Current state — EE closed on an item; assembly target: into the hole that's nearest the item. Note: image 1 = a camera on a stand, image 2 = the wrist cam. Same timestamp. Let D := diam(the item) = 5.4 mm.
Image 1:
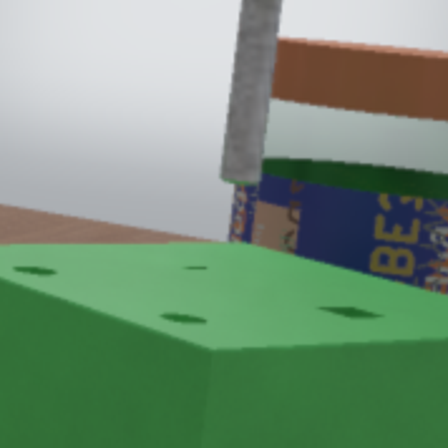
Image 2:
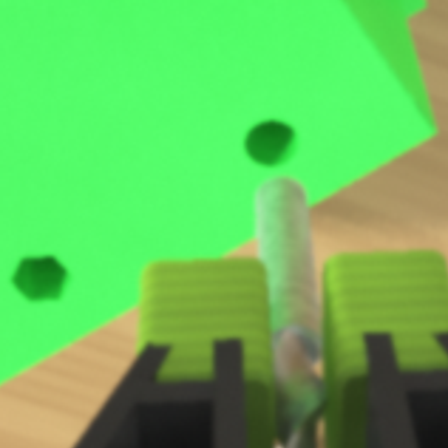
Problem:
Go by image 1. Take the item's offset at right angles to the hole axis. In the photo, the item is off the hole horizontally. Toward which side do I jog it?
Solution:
The left side
